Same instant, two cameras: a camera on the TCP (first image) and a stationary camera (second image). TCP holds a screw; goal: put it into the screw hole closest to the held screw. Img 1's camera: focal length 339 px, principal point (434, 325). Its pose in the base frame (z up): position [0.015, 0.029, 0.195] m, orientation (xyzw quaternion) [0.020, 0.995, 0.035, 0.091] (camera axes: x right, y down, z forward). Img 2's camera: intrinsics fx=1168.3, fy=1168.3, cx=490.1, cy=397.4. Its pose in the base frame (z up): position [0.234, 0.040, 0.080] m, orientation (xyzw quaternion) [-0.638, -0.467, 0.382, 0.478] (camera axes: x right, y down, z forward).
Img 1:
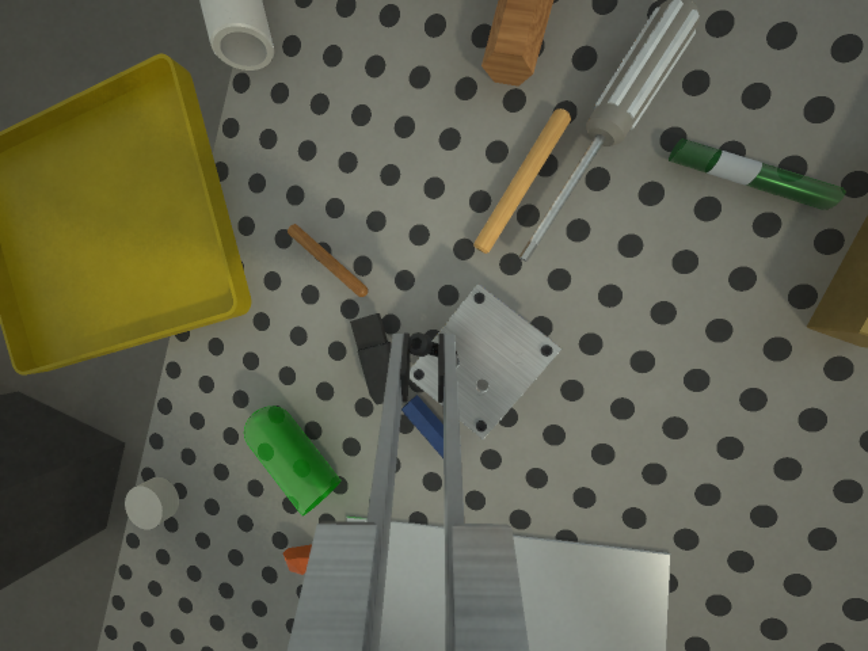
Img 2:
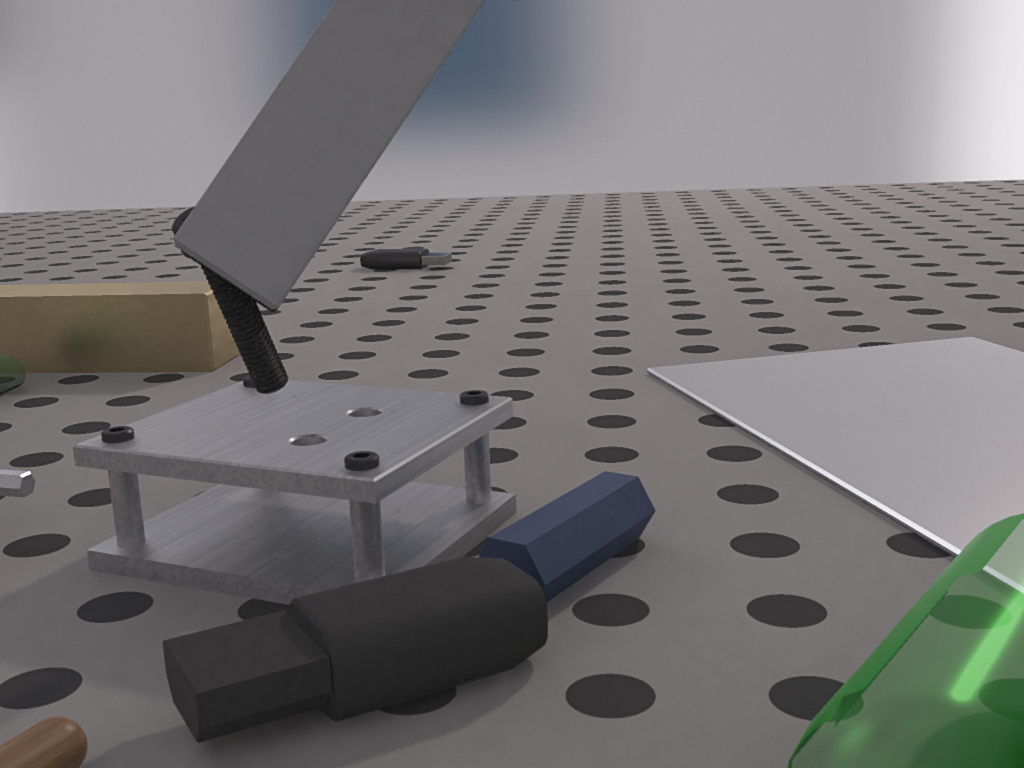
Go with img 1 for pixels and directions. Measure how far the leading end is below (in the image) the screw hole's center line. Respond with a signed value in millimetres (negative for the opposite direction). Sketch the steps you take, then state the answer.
Leading end at (452, 355), screw hole at (453, 361)
Gap along the axis ≈ 10.3 mm
Pushed straight in, it lands at (454, 351)
Its miss has a component of 10.1 px toward the top of the picture
Scale that way ≈ 1.93 px/mm
Offset = 10.1 / 1.93 = 5.2 mm
=> -5.2

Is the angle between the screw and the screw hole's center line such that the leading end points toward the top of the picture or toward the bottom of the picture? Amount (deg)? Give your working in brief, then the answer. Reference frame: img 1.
Leading end at (452, 355)
30 mm back along its center line: (420, 344)
If it were straight, that would be at (442, 367)
The difference has a component of 20.3 px toward the top of the picture
At about 2.46 px/mm, that's 20.3 / 2.46 = 8.3 mm
Its tail end leans asin(8.3 / 30) = 16° that way, so its leading end points toward the bottom of the picture
=> down, 16°

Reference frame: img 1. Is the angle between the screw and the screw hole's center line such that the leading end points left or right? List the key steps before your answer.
Leading end at (452, 355)
30 mm back along its center line: (420, 344)
If it were straight, that would be at (442, 367)
The difference has a component of 23.6 px left
At about 2.44 px/mm, that's 23.6 / 2.44 = 9.7 mm
Its tail end leans asin(9.7 / 30) = 19° that way, so its leading end points right
=> right

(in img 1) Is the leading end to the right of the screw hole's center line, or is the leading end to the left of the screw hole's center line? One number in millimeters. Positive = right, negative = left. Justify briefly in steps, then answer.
Leading end at (452, 355), screw hole at (453, 361)
Gap along the axis ≈ 10.3 mm
Pushed straight in, it lands at (454, 351)
Its miss has a component of 1.6 px right
Scale that way ≈ 1.94 px/mm
Offset = 1.6 / 1.94 = 0.8 mm
=> 0.8

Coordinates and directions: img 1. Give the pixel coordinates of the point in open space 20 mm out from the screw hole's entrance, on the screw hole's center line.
(447, 369)

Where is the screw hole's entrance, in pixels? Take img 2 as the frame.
(308, 439)

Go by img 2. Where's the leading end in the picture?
(272, 384)

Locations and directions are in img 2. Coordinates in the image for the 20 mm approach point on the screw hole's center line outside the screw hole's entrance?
(299, 326)

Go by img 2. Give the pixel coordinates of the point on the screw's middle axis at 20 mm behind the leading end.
(230, 286)

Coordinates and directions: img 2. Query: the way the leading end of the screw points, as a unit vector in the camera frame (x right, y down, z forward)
[0.23, 0.77, 0.59]

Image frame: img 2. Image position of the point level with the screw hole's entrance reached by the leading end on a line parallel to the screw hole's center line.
(277, 441)
